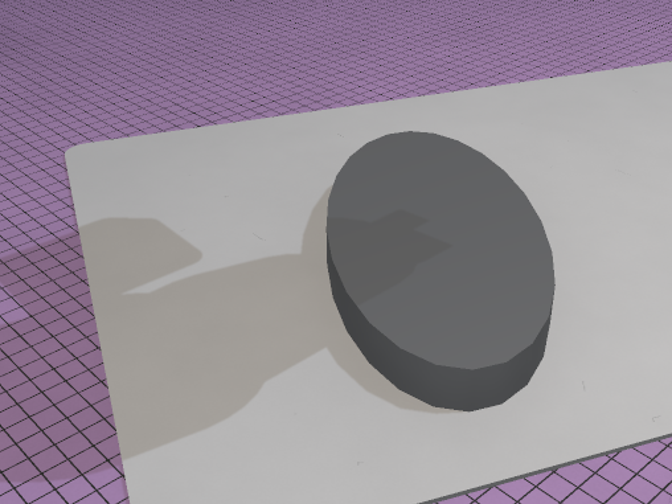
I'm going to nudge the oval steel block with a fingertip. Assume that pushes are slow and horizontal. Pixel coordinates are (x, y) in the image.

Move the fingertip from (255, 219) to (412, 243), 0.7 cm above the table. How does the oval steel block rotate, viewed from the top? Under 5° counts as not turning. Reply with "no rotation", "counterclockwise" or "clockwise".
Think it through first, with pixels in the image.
In the image, it goes mostly right.
The center of mass is at (433, 243).
The push's line passes through the center of mass.
Pushing right, through the center of mass, slides it with almost no turn.
Answer: no rotation
